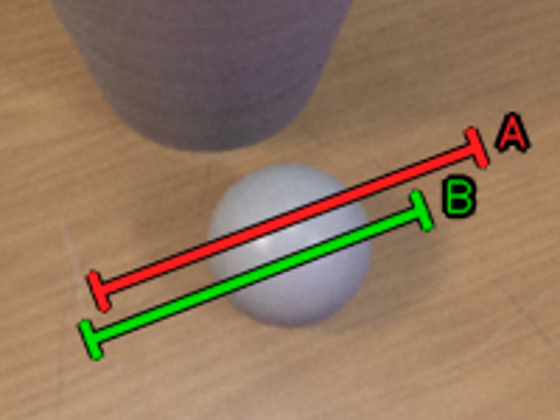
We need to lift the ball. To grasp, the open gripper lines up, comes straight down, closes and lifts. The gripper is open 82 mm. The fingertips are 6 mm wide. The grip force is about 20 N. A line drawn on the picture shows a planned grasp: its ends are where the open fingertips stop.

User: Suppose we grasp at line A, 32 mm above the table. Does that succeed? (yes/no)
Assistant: no
